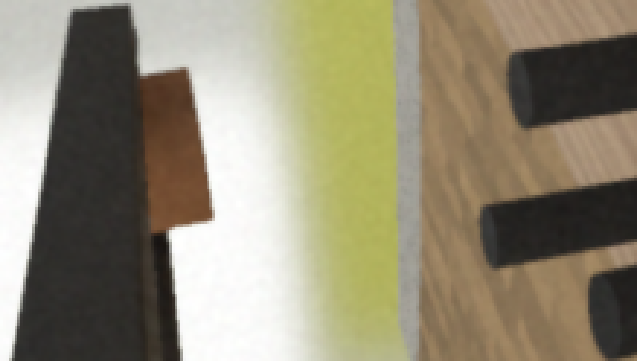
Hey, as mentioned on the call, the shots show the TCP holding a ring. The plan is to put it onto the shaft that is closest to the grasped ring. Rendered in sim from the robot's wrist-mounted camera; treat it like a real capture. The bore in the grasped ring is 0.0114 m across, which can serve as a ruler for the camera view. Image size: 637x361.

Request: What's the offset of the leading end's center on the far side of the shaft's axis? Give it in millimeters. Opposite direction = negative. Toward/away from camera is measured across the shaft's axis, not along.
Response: 1.9
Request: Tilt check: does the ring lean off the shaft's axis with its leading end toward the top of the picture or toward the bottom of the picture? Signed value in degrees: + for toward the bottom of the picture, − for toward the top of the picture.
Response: -2
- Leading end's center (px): (202, 144)
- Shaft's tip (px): (519, 90)
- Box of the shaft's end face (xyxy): [506, 52, 532, 129]
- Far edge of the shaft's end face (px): (508, 92)
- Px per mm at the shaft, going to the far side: 2.3
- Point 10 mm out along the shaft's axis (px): (443, 102)
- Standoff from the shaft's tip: 40.4 mm
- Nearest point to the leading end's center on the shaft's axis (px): (201, 138)
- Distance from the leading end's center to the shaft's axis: 2.0 mm
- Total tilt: 3°
